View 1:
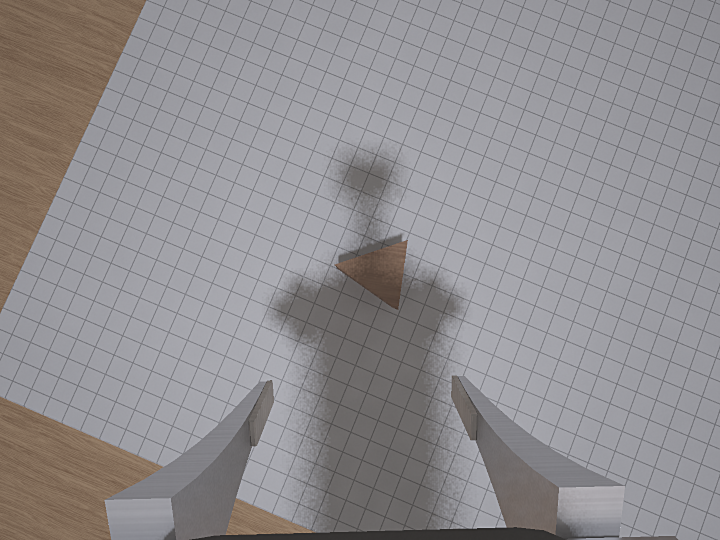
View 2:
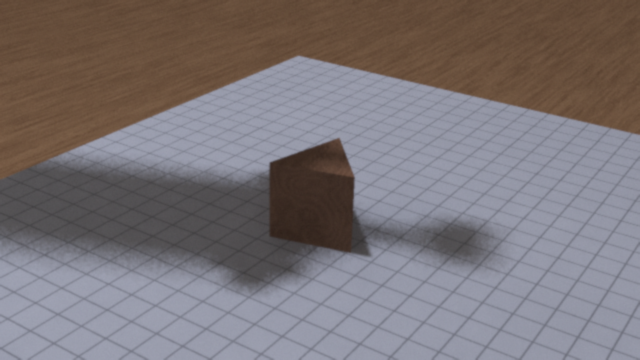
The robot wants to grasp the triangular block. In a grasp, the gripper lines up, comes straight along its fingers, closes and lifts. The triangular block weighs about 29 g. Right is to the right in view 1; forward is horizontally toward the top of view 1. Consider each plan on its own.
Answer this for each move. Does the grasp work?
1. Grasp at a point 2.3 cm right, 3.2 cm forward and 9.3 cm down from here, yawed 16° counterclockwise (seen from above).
No
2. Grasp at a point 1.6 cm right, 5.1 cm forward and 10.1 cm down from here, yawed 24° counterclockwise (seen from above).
No
